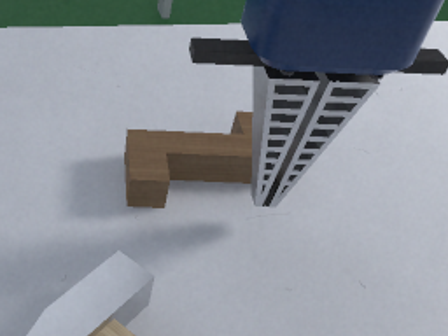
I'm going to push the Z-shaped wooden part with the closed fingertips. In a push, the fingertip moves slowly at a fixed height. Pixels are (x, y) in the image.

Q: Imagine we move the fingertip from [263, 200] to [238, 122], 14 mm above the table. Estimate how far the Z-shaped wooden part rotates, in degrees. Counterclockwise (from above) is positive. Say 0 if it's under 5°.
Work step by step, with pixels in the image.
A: In the image, it goes mostly up.
The center of mass is at [202, 156]. Projected to the push's height, it's at [204, 150].
The push's line passes right of the center of mass.
Pushing up, right of the center of mass, turns it counterclockwise.
Answer: 43
